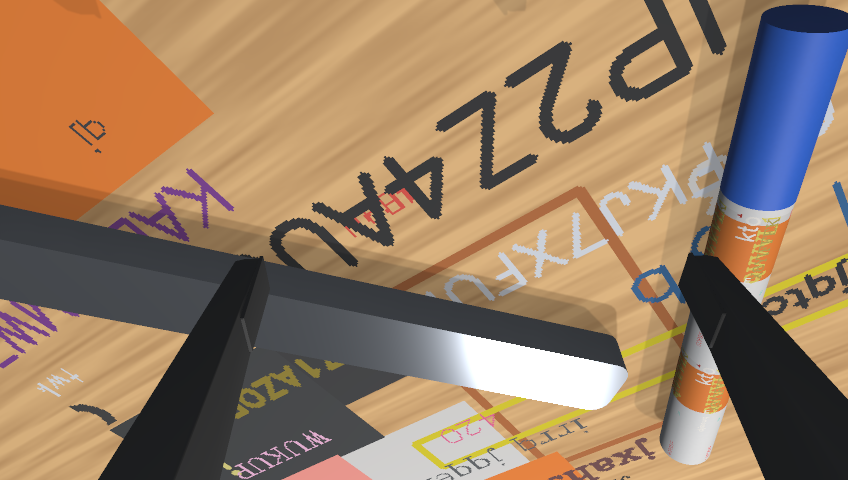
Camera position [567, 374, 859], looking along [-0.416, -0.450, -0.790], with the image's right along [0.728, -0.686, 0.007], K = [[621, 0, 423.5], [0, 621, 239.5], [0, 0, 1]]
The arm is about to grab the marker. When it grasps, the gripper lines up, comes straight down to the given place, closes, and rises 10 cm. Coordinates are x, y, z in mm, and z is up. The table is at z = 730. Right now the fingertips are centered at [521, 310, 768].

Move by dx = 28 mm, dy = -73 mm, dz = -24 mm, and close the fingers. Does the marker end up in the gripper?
No
